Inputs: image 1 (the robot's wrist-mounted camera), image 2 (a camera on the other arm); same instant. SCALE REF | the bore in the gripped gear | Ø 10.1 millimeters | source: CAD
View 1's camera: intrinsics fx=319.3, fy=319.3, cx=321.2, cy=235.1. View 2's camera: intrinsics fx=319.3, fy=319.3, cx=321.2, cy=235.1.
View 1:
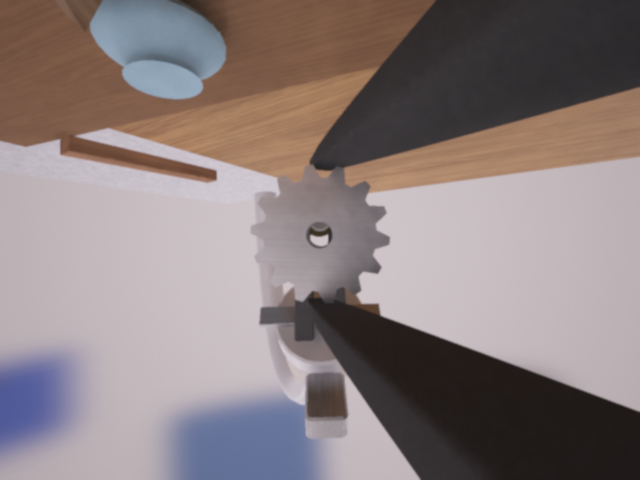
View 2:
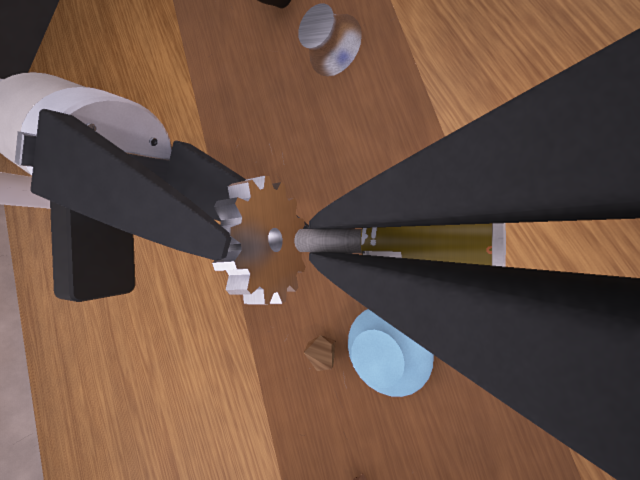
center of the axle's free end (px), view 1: [319, 220]
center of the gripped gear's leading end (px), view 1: [321, 233]
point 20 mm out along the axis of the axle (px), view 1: [320, 219]
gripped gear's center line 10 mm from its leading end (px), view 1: [319, 235]
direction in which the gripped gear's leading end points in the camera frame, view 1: [0.07, -0.06, 1.00]
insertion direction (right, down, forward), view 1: [-0.02, -0.04, 1.00]
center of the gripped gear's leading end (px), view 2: [275, 239]
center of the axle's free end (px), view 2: [299, 240]
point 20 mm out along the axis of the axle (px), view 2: [261, 240]
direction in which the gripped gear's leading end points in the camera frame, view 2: [0.89, -0.09, -0.44]
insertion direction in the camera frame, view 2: [0.88, 0.00, -0.47]
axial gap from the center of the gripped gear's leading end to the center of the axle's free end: 0.81 cm
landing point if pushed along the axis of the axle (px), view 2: [292, 240]
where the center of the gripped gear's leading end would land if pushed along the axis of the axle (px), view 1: [320, 233]
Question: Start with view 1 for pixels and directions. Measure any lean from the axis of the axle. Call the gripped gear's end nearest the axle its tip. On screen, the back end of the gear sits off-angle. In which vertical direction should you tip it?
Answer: Up
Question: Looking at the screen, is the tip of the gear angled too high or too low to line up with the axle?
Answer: Too high
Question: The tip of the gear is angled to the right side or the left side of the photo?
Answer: It is angled to the right side.
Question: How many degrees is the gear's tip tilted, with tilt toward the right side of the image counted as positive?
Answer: 5.0°
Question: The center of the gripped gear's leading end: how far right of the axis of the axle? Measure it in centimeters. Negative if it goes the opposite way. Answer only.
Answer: 0.04
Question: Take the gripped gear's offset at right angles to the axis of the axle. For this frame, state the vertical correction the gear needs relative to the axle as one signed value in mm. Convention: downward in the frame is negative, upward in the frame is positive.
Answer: +5.6 mm
